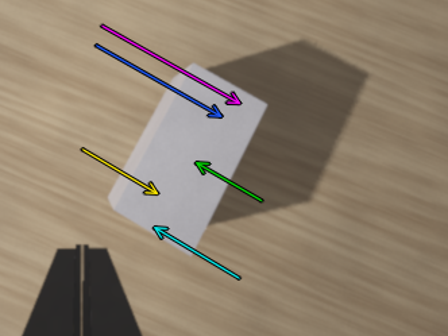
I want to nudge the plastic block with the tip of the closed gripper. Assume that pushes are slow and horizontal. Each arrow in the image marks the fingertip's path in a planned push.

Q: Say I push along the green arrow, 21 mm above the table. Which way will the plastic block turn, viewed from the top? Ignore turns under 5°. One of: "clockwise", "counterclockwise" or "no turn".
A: no turn
